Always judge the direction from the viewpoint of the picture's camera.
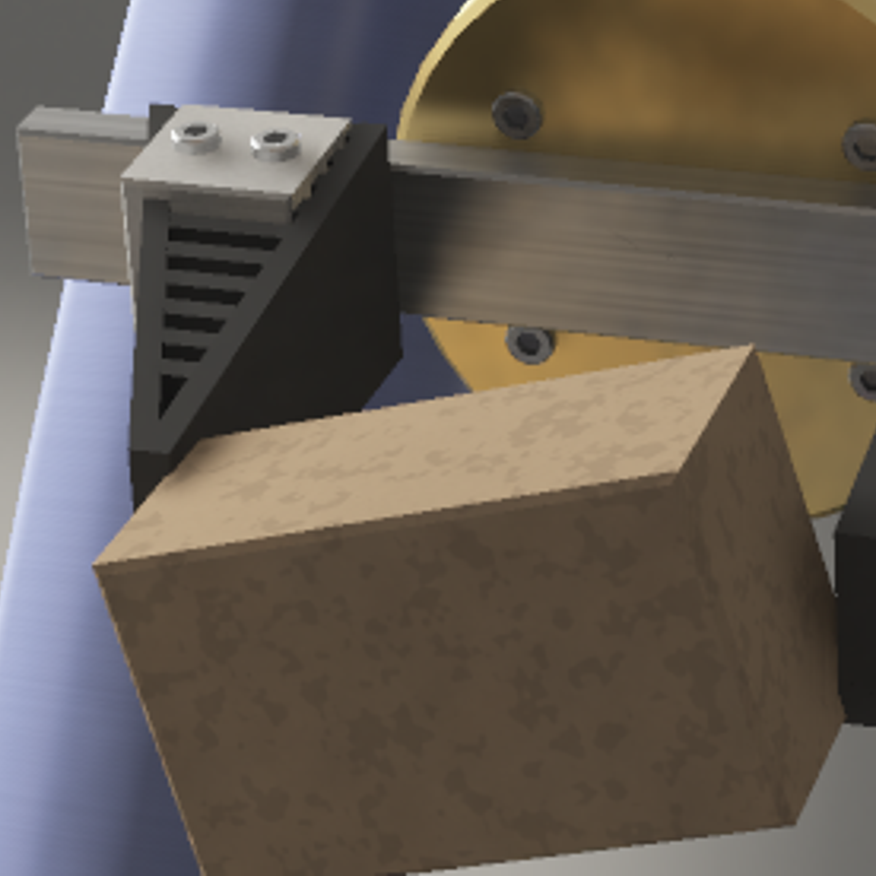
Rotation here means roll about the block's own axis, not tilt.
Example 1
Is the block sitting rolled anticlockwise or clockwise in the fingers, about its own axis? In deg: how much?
16° anticlockwise
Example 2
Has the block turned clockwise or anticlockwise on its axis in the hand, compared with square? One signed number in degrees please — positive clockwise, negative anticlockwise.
-16
